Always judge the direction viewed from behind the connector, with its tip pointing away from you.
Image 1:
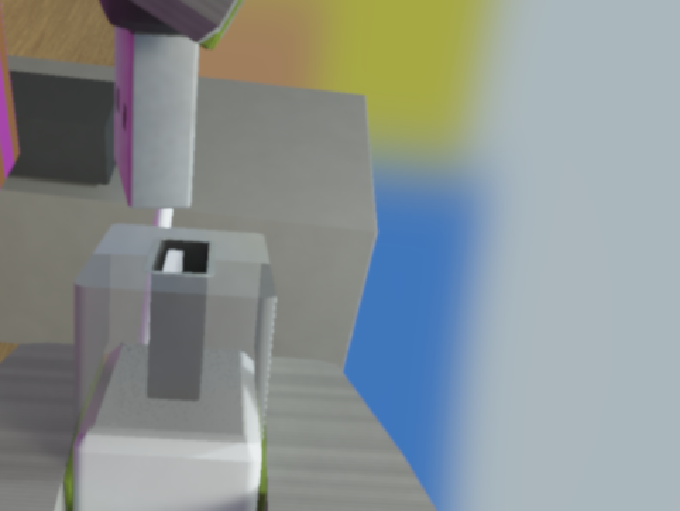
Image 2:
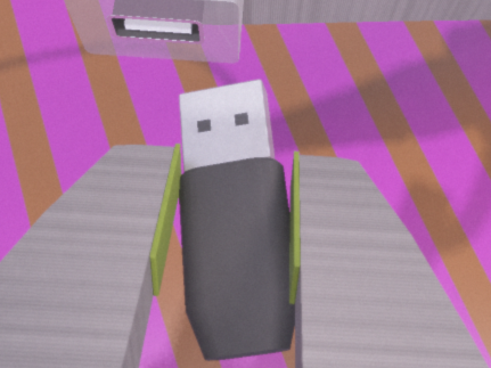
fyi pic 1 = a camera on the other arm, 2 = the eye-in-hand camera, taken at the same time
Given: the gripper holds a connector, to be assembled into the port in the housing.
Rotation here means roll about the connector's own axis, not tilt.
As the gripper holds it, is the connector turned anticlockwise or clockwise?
anticlockwise
